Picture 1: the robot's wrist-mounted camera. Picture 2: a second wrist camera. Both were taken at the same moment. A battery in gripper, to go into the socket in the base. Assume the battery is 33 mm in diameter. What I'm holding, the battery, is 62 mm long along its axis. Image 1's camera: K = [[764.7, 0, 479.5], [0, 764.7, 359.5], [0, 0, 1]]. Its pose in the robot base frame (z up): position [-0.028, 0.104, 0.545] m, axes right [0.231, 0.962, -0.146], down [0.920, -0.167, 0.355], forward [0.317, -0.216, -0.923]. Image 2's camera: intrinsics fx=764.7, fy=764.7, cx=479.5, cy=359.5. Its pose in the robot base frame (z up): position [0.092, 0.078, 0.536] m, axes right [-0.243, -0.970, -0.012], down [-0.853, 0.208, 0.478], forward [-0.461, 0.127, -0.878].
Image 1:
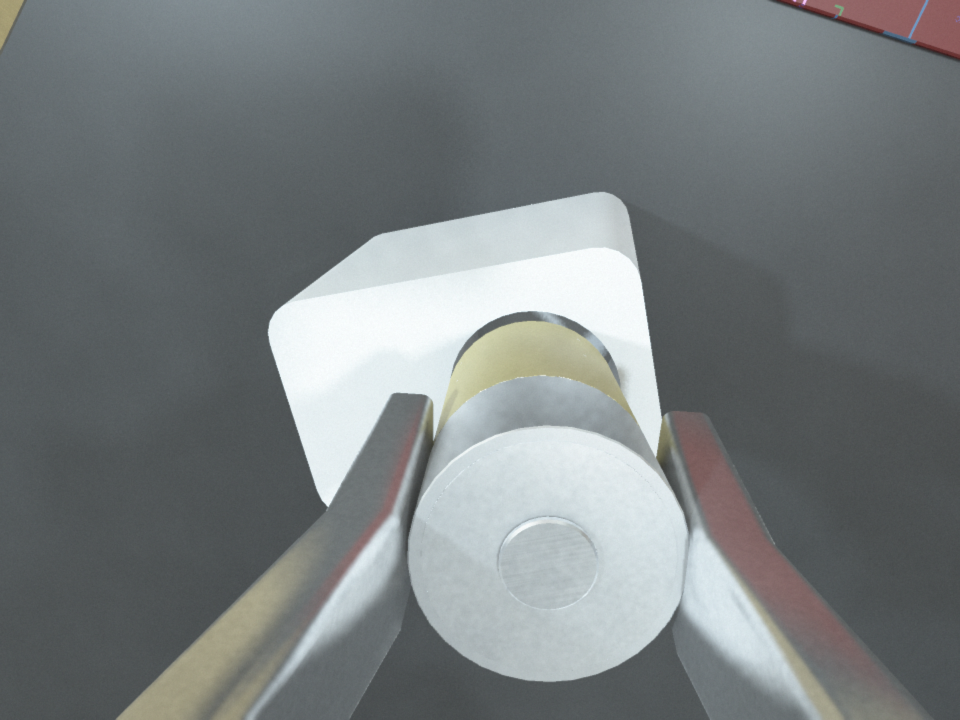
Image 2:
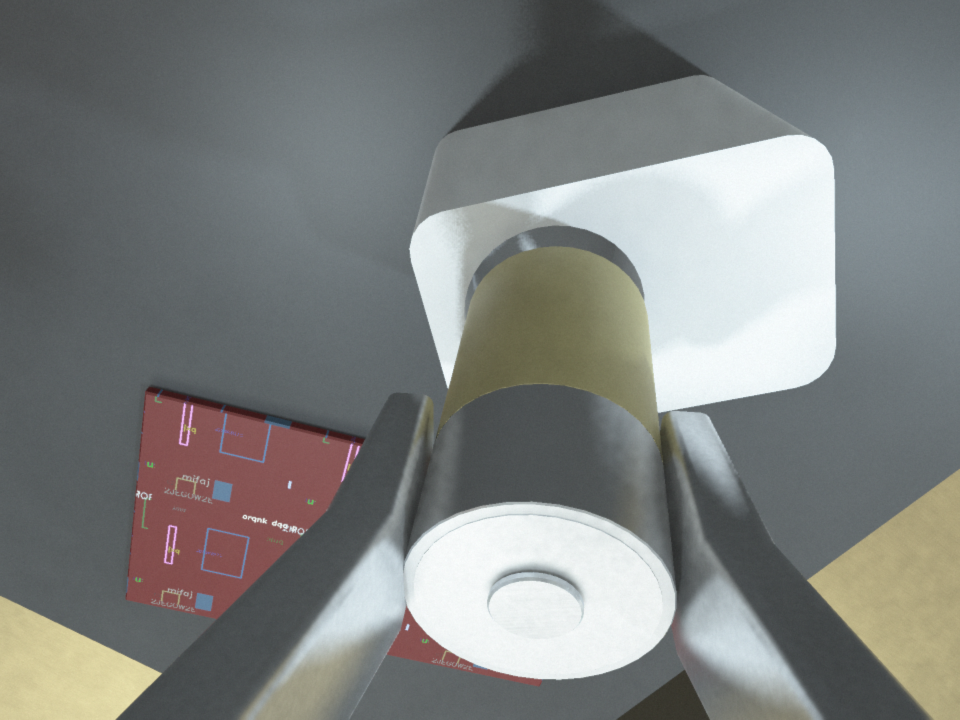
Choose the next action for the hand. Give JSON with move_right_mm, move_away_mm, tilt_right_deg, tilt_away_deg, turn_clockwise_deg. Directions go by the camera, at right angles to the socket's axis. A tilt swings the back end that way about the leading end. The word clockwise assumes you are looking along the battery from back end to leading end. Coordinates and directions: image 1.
{"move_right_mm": 0.0, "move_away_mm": 0.1, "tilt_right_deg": -5, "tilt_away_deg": 8, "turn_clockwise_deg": 0}
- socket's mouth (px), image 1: (534, 392)
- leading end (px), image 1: (531, 404)
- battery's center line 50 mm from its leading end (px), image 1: (543, 519)
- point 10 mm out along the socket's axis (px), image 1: (529, 413)
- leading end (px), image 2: (556, 326)
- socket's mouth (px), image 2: (554, 312)
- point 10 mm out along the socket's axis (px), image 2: (558, 335)
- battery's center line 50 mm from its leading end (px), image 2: (540, 532)
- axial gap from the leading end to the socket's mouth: 5.9 mm
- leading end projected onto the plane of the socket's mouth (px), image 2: (554, 312)
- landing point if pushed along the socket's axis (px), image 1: (534, 392)
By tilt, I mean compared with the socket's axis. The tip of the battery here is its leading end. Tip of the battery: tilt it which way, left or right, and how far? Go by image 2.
8° to the left
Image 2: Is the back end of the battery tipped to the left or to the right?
left
